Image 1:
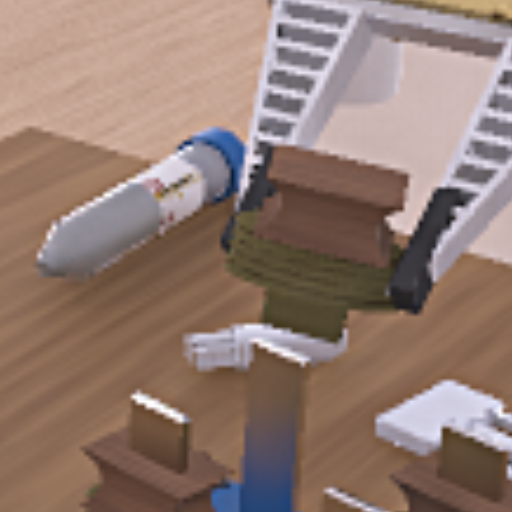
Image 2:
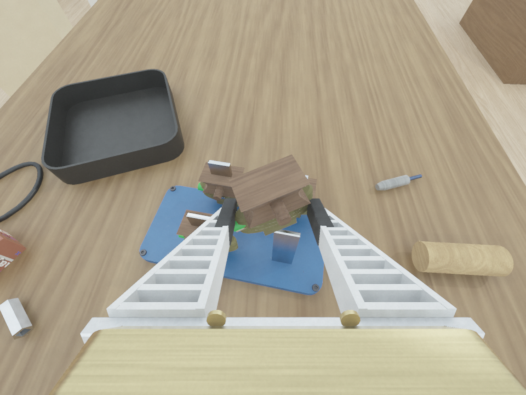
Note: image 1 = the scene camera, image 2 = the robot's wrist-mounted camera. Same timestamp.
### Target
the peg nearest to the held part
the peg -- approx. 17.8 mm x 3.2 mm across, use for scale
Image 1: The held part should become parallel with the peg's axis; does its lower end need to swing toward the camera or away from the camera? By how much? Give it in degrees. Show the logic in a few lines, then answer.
If it were straight, the held part would be seen about 64° from end-on
It's seen about 59° from end-on
Its back end leans 64 - 59 = 5° toward the camera, so its lower end points away from the camera
Final answer: Toward, 5°
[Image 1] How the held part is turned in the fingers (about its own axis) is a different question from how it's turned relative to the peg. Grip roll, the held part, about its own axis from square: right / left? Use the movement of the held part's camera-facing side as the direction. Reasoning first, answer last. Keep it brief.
Across its lower end, its midline runs from (260, 318) to (341, 338)
Square in the fingers, that would run from (265, 311) to (337, 345)
So it's rolled about 20° right
Final answer: Right
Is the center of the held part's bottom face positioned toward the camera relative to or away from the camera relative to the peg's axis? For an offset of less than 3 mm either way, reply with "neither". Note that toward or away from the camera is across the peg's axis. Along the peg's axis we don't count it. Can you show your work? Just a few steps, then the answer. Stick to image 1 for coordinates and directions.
Image 1: lower end at (300, 328), peg at (281, 348)
Image 2: lower end at (279, 224), peg at (287, 232)
Let g be the gap along the axis, d the offset away from image 1's camera, and s the offset to the right in image 1
s ≈ 4.8 mm
In image 1 it looks 5.8 mm out along the axis: 0.9 g + 0.45 d = 5.8
In image 2 it looks 3.5 mm out along the axis: 0.41 g - 0.72 d - 0.56 s = 3.5
Solving: g = 8.4 mm, d = -3.8 mm
Final answer: Toward
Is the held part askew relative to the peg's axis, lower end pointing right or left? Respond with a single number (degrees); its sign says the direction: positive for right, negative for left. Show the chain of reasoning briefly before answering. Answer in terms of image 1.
Lower end at (300, 328)
30 mm back along its center line: (324, 232)
If it were straight, that would be at (309, 226)
The difference has a component of 15.6 px right
At about 3.87 px/mm, that's 15.6 / 3.87 = 4.0 mm
Its back end leans asin(4.0 / 30) = 8° that way, so its lower end points left
Final answer: -8
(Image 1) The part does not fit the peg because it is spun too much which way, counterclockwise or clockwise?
counterclockwise
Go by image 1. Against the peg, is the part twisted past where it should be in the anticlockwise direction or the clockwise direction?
anticlockwise
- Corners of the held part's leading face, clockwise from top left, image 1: (262, 311), (342, 331), (339, 345), (258, 324)
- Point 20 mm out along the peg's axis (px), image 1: (286, 281)
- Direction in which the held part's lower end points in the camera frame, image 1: [-0.12, 0.86, 0.49]
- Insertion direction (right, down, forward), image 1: [-0.01, 0.92, 0.39]
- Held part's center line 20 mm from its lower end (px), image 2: (275, 209)
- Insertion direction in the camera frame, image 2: [0.00, 0.53, 0.85]
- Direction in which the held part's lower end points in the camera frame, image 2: [0.16, 0.54, 0.82]
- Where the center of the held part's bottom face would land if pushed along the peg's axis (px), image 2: (278, 230)
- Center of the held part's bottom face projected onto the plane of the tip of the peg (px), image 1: (298, 356)
